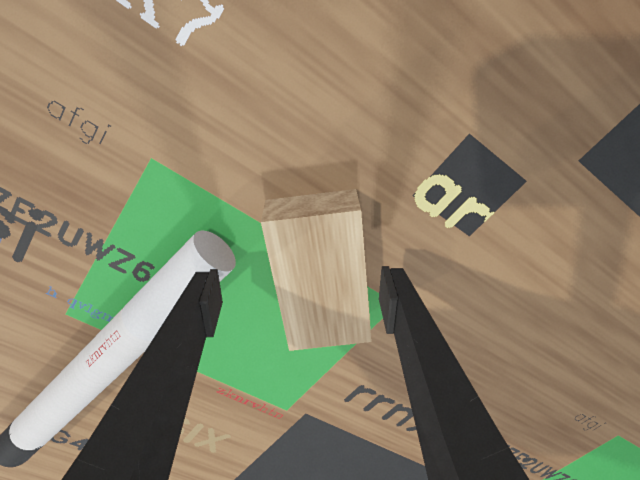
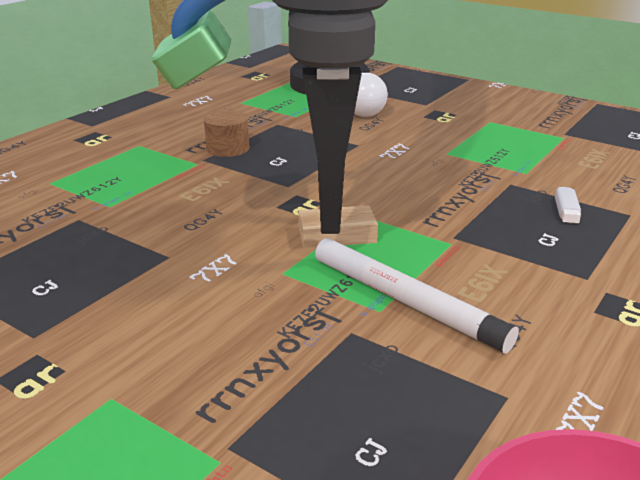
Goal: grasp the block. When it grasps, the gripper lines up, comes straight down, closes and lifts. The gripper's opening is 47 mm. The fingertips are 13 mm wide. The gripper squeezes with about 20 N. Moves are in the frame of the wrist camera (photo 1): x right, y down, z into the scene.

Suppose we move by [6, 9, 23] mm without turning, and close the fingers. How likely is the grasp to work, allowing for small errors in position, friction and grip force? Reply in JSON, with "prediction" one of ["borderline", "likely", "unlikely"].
{"prediction": "likely"}
